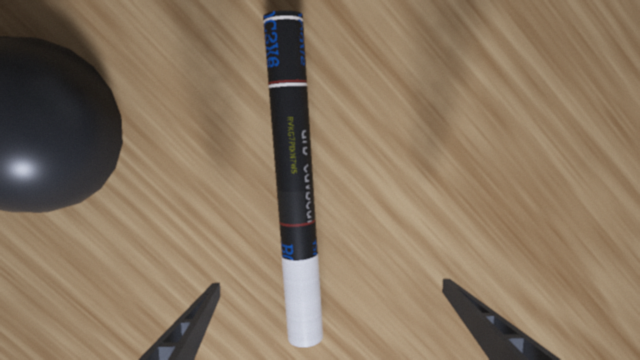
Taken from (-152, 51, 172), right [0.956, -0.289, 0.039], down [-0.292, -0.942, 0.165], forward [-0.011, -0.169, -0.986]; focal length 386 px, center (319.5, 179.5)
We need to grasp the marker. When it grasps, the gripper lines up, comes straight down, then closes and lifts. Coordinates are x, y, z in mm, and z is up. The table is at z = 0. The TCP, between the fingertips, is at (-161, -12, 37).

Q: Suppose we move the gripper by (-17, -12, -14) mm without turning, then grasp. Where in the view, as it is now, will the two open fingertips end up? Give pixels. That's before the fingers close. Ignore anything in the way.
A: (197, 312) and (398, 308)

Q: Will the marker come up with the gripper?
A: No.

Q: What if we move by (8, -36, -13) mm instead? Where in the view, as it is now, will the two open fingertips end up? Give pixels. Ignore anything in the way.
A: (273, 347) and (469, 342)

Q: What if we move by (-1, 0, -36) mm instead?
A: (235, 255) and (413, 252)
